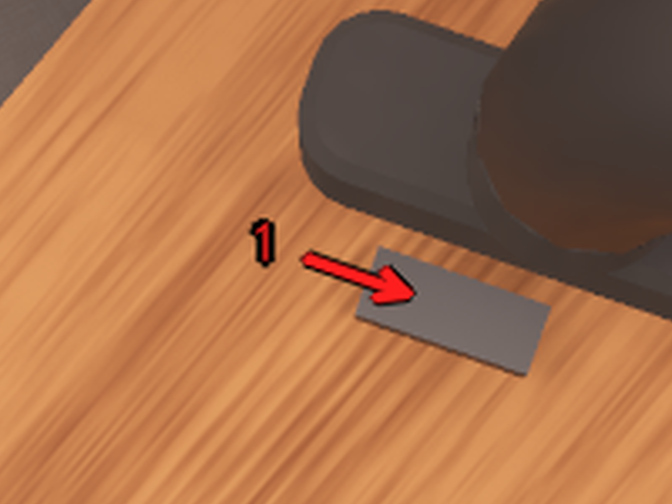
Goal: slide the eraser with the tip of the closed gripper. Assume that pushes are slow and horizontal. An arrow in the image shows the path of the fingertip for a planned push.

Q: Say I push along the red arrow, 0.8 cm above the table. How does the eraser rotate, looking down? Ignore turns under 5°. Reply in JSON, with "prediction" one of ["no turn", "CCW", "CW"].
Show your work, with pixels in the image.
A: The push goes from (308, 259) to (406, 293).
In the image, it goes mostly right.
The center of mass is at (451, 312).
The push's line passes through the center of mass.
Pushing right, through the center of mass, slides it with almost no turn.
Answer: {"prediction": "no turn"}
